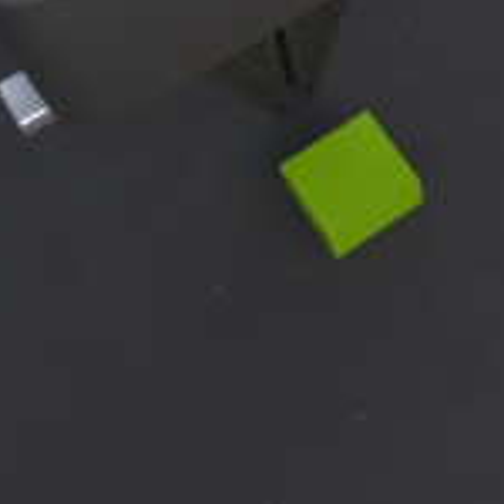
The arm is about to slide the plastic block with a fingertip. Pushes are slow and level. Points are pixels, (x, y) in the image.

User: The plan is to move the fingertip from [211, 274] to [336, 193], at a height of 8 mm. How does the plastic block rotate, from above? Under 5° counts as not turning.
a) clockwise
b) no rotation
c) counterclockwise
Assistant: b
